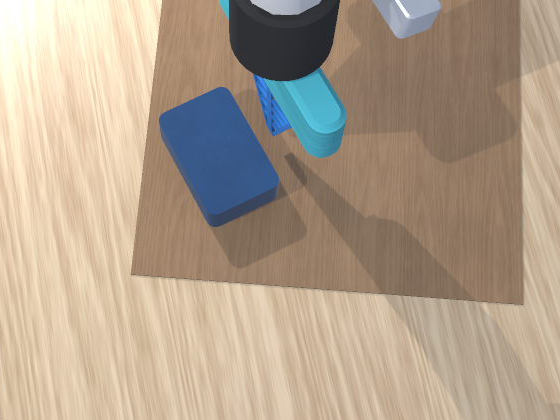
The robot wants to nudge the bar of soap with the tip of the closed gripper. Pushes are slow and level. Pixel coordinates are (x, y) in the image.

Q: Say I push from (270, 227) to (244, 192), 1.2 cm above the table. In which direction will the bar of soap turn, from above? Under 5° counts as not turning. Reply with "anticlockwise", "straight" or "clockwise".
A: straight
